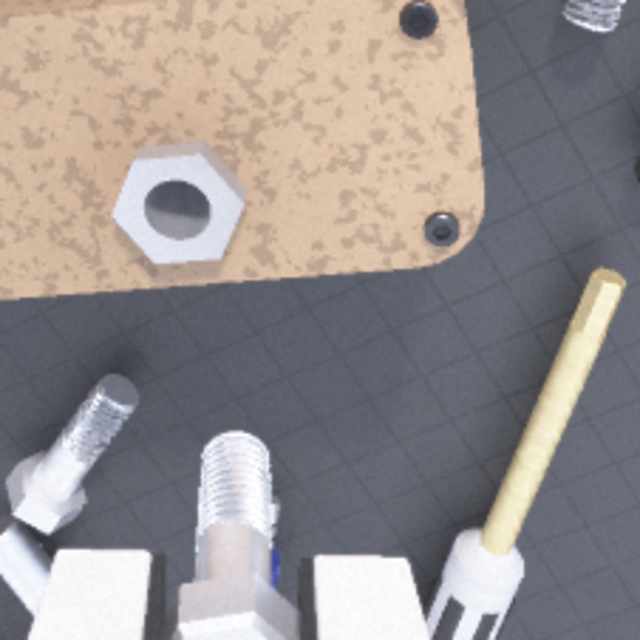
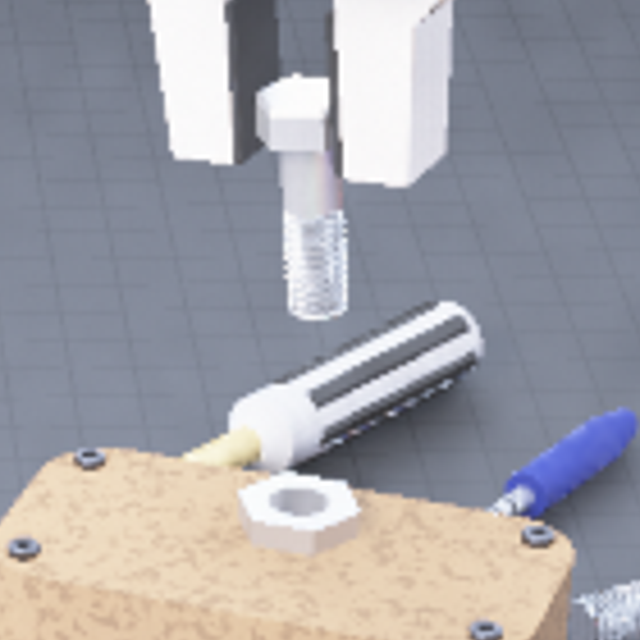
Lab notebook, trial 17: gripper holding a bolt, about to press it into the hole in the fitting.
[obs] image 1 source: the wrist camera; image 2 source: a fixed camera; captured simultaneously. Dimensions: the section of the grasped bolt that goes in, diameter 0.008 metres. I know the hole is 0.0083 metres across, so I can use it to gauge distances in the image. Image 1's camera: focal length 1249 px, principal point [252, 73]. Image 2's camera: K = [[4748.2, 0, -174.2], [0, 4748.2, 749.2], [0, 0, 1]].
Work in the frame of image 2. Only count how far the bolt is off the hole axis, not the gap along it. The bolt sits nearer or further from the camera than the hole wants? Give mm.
Further, 24.8 mm.
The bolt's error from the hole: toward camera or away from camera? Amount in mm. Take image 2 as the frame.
Away from camera, 24.8 mm.
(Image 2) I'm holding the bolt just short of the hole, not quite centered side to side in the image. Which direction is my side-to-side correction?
Leftward.
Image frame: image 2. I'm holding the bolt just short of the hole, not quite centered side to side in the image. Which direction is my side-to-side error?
Rightward.
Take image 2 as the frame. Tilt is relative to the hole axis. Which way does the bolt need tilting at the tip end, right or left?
Left
